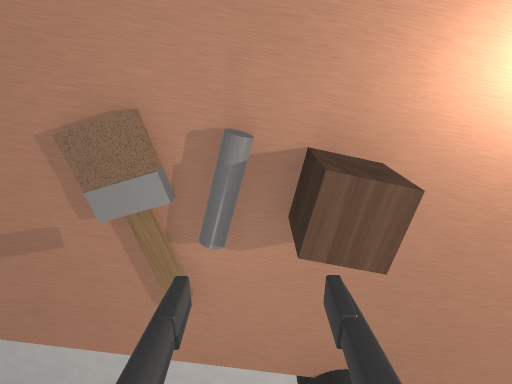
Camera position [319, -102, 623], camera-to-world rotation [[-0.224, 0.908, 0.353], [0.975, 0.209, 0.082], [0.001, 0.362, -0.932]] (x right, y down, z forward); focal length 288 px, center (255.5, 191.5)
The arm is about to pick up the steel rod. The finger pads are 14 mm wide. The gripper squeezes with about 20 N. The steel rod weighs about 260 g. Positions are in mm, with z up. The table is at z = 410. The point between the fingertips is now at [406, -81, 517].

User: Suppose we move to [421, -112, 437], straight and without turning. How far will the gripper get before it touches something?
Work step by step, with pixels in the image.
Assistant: Path of the gripper's tip: [257, 290] to [210, 224]
Height above the table: 107 mm to 27 mm
Nothing is in the way.
Answer: All the way

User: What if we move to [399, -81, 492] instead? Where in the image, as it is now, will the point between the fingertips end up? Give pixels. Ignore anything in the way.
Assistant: [260, 248]

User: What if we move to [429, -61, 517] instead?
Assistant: [285, 335]

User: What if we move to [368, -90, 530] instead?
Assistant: [257, 229]
